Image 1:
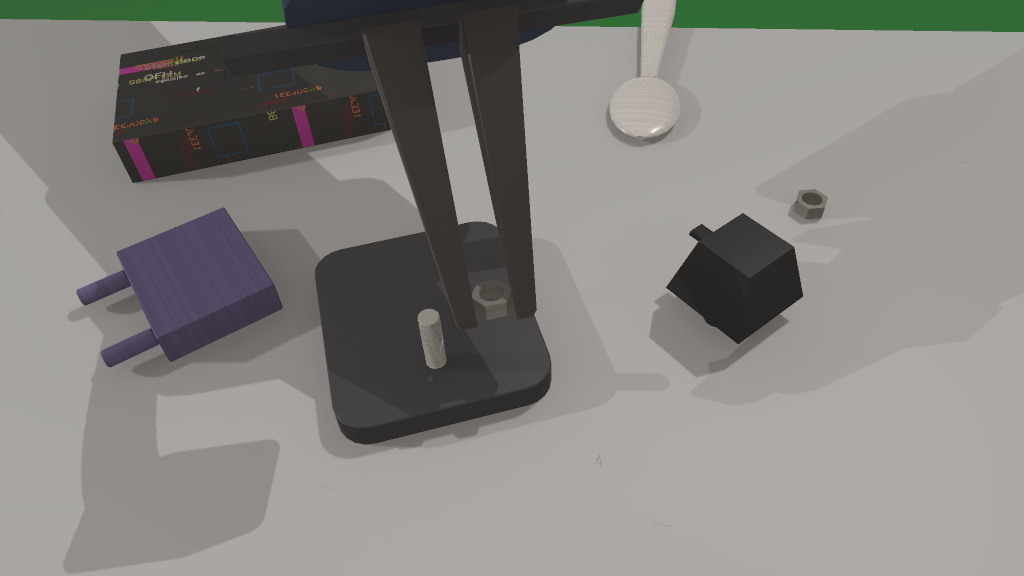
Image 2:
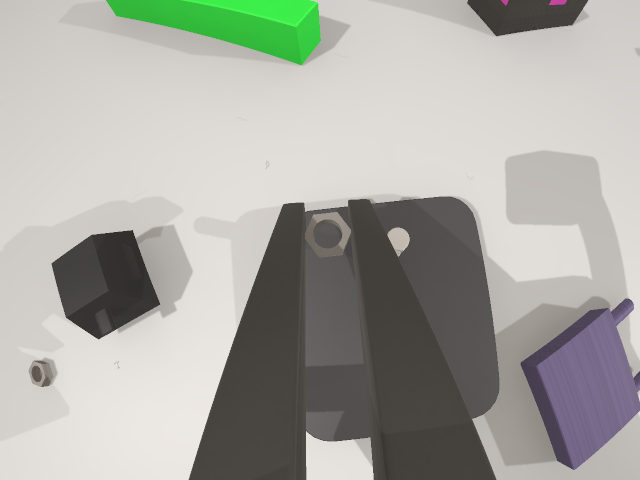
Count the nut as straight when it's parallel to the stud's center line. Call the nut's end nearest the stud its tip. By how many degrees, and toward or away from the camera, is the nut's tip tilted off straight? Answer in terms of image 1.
6 degrees, toward the camera.
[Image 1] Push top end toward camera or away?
toward
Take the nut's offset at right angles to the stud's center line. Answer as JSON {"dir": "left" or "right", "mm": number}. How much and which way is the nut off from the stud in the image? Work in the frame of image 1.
{"dir": "right", "mm": 17.2}
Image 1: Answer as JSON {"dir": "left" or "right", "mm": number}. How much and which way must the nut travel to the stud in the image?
{"dir": "left", "mm": 17.2}
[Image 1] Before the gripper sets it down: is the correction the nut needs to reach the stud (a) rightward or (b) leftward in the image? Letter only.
b
